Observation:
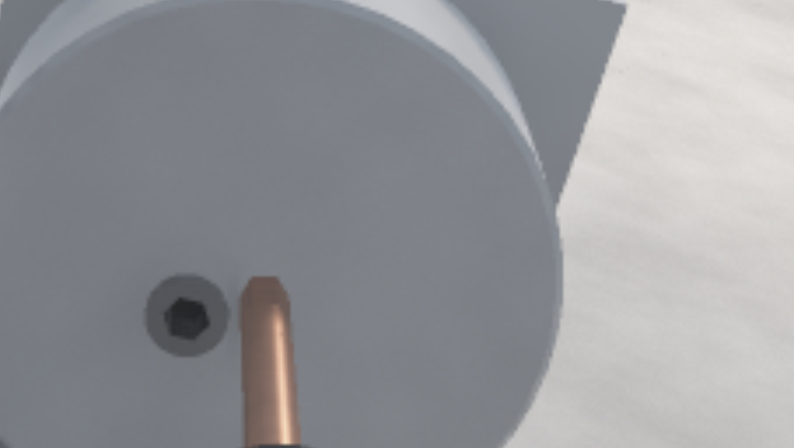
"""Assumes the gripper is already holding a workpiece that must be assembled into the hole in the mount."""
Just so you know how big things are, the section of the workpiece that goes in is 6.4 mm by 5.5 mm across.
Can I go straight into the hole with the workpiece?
No. Roll the workpiece 15.3° clockwise, as seen from its tail end. Shift the workpiece 10.2 mm to the left and 13.0 mm away from the viewer. Then push it straight in.
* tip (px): [264, 295]
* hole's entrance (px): [186, 319]
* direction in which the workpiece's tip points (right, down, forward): [-0.03, -0.45, 0.89]
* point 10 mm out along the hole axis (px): [183, 348]
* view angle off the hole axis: 23.2°
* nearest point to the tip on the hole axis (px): [179, 380]
